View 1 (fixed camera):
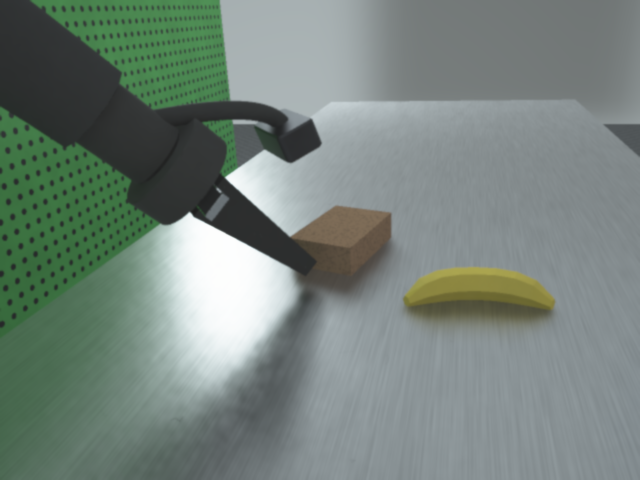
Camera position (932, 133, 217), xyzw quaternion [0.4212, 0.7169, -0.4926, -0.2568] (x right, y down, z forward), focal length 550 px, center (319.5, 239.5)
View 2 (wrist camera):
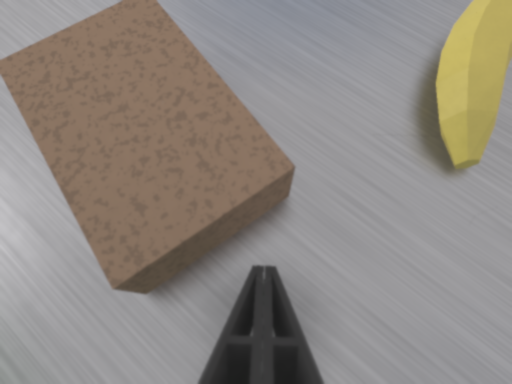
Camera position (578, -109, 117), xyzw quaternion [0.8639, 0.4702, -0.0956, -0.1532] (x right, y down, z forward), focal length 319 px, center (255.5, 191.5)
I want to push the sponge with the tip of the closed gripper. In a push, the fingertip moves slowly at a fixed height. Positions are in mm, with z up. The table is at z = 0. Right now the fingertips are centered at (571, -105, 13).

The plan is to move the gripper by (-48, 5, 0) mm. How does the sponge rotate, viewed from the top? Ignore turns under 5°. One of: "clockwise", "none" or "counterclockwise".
counterclockwise

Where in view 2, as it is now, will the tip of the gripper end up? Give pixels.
(202, 163)

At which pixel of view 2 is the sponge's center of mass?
(146, 131)
